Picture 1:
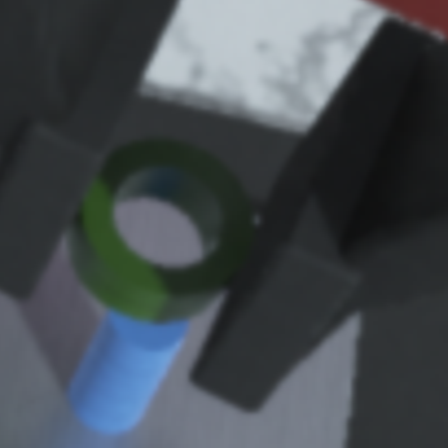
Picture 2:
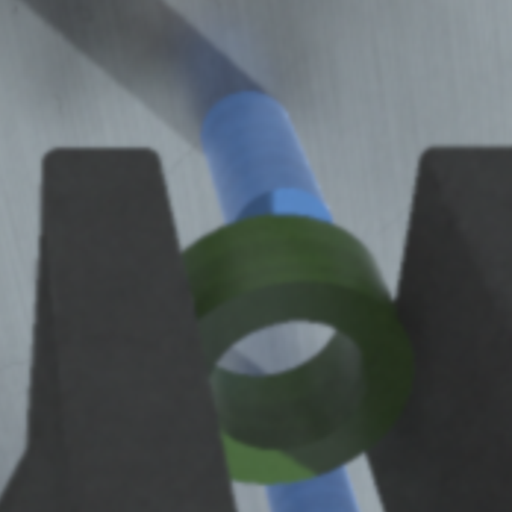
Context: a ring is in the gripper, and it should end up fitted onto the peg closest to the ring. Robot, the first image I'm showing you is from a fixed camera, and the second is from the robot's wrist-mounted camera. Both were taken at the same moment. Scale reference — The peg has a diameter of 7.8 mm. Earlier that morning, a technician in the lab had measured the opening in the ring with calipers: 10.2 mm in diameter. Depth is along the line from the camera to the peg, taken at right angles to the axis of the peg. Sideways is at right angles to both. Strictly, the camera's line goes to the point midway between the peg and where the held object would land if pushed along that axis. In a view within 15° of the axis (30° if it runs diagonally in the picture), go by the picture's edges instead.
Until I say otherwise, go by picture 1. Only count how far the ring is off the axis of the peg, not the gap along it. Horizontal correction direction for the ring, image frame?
right
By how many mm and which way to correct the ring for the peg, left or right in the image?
3.0 mm right
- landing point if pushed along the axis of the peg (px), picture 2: (242, 234)
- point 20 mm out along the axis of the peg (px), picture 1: (199, 221)
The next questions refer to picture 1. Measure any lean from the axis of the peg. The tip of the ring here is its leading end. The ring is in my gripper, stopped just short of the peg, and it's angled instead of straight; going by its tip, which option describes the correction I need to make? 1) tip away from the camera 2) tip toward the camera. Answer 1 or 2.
2
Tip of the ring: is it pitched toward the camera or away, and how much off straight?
Away, 5.8°
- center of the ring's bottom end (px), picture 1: (149, 246)
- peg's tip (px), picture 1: (149, 316)
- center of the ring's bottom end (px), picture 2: (266, 314)
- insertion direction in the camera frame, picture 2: [0.01, -0.40, 0.92]
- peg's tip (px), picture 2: (282, 236)
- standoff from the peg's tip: 11.7 mm
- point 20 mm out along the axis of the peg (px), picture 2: (333, 383)
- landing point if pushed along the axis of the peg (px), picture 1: (121, 301)
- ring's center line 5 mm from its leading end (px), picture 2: (279, 360)
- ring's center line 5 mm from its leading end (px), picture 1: (161, 227)
